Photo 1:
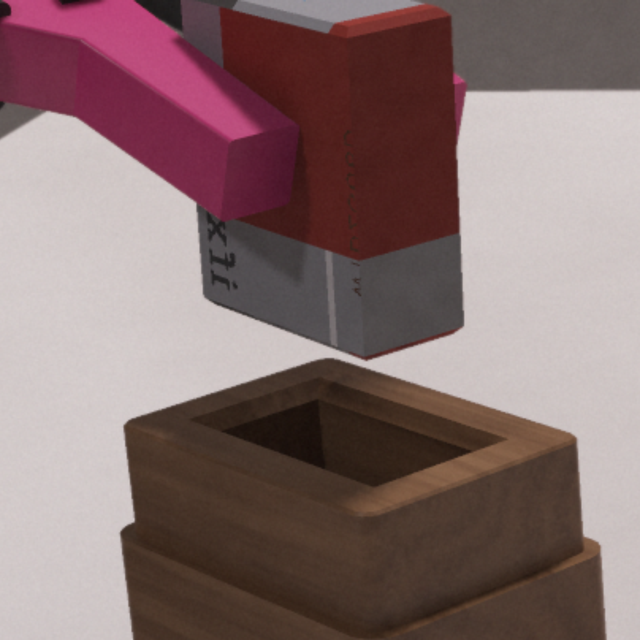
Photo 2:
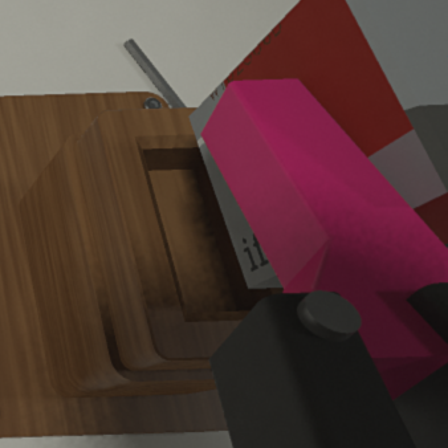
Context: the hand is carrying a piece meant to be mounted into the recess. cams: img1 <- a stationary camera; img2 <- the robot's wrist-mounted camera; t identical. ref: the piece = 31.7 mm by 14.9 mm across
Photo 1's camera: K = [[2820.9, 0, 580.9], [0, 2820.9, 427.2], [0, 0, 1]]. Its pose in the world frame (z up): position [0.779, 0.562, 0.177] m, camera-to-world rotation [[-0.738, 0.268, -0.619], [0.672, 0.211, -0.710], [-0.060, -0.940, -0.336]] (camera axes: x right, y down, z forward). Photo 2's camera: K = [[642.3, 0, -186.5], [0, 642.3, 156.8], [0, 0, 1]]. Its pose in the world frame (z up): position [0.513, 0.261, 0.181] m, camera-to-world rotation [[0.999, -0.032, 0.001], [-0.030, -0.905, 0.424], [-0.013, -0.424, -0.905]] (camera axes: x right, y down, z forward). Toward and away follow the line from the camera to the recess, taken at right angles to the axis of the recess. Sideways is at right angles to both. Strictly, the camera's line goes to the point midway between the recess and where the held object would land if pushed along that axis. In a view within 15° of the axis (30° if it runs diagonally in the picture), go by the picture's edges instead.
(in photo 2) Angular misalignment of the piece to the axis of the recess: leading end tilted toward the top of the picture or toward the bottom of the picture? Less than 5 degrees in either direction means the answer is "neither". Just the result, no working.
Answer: neither
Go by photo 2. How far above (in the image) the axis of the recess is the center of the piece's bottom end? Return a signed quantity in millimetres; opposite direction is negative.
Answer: -0.5
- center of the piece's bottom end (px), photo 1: (331, 319)
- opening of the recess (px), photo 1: (345, 429)
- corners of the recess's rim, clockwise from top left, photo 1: (210, 418), (316, 384), (485, 440), (376, 478)
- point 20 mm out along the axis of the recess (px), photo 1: (330, 271)
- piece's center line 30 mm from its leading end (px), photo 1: (317, 74)
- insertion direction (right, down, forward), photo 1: [0.06, 0.94, 0.34]
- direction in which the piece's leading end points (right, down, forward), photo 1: [0.02, 0.93, 0.36]
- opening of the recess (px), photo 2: (211, 221)
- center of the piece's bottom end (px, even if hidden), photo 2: (257, 197)
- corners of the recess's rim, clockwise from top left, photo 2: (146, 144), (228, 142), (284, 307), (192, 310)
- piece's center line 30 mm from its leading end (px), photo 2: (393, 103)
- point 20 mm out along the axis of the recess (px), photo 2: (279, 180)
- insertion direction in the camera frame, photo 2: [0.01, 0.42, 0.91]
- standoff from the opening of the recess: 13.9 mm
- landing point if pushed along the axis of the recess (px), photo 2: (212, 224)
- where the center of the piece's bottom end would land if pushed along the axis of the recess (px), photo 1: (342, 428)
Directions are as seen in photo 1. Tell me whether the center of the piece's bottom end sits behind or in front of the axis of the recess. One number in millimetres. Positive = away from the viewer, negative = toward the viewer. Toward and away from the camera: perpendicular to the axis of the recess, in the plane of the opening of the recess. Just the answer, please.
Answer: +0.5
